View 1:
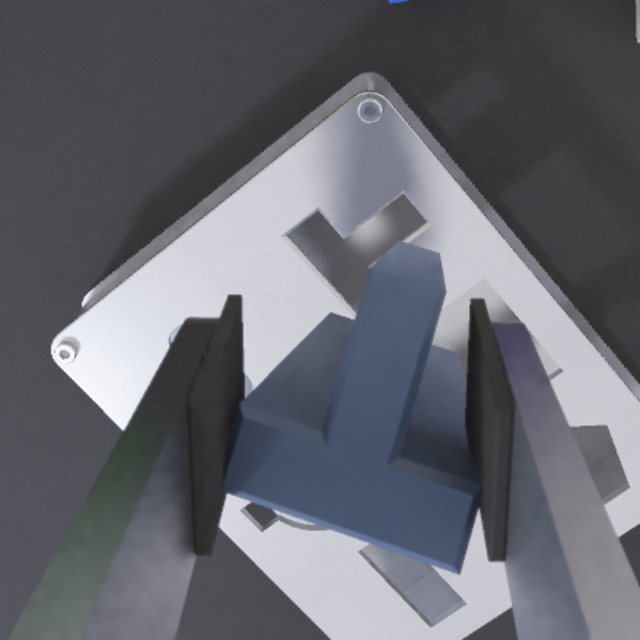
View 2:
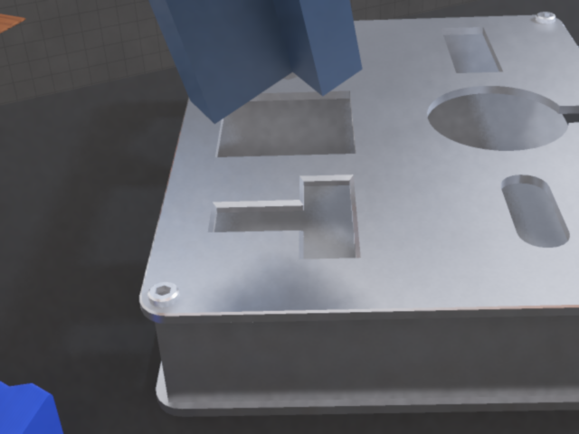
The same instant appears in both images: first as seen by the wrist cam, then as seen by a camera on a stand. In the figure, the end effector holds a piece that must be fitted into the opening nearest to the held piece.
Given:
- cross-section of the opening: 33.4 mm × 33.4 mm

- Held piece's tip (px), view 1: [400, 311]
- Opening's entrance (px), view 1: [369, 244]
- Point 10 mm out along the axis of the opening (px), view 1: [369, 258]
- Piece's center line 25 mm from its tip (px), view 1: [396, 325]
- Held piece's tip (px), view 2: [262, 77]
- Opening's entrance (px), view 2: [283, 215]
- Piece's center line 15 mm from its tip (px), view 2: [246, 26]
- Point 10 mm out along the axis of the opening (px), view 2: [281, 179]
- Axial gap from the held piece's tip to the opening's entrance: 33 mm
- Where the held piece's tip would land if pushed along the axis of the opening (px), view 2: [269, 197]
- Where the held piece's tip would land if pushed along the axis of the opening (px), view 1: [396, 257]

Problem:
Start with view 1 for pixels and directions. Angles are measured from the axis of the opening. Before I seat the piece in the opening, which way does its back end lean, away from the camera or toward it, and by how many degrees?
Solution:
Toward the camera, by 20 degrees.

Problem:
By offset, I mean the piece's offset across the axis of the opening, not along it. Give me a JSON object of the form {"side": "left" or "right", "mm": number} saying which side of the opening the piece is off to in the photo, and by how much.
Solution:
{"side": "right", "mm": 8}

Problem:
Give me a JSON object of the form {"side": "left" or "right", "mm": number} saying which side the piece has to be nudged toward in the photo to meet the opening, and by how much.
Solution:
{"side": "left", "mm": 8}

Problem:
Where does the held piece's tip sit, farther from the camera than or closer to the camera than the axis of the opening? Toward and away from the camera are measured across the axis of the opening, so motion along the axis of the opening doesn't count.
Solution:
Farther

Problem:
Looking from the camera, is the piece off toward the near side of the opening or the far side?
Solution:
Far side

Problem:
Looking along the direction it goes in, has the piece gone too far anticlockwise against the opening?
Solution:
Yes

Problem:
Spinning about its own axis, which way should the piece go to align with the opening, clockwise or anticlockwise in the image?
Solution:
It should go clockwise.

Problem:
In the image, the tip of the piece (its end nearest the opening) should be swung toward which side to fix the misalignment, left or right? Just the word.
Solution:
left

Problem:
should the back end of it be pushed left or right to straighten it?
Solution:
right

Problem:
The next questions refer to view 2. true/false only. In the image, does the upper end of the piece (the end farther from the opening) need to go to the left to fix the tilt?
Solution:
false
